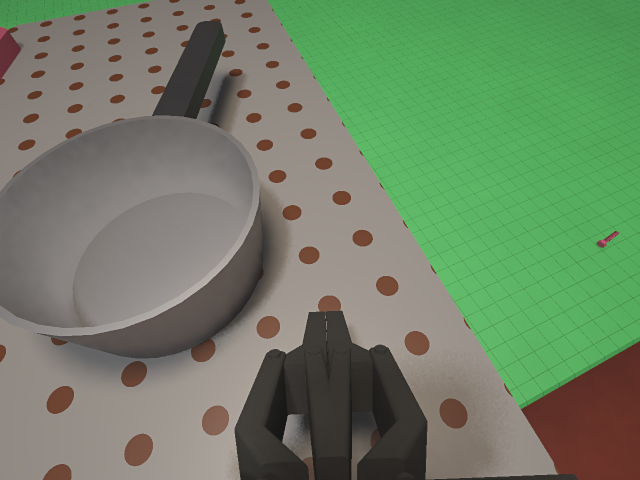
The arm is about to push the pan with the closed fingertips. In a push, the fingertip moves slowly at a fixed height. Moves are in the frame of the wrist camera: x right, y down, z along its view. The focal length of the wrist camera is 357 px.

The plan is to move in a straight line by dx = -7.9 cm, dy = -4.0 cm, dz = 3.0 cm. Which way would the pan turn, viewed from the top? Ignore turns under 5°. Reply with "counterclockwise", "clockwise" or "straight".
straight

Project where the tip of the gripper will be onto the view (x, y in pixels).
[189, 249]

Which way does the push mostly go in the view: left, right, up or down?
left

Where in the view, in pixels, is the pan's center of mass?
[158, 232]

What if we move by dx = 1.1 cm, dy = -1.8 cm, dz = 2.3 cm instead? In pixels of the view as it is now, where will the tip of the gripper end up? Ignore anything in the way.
[345, 289]

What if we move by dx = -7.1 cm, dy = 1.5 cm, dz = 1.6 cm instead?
[195, 352]

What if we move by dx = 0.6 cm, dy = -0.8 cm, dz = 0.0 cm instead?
[339, 315]

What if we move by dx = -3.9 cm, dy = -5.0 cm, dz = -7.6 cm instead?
[193, 224]

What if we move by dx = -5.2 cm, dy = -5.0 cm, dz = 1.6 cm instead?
[230, 231]

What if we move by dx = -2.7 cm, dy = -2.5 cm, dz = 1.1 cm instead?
[275, 279]

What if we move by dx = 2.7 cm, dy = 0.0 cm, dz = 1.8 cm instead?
[375, 323]
